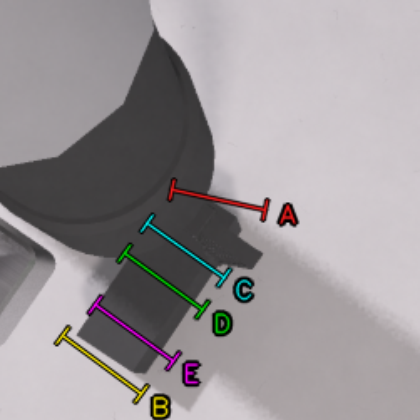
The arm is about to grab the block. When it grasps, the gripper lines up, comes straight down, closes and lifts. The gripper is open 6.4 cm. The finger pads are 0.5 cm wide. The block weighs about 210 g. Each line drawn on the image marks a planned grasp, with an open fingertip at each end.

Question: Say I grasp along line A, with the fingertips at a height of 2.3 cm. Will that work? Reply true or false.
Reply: false
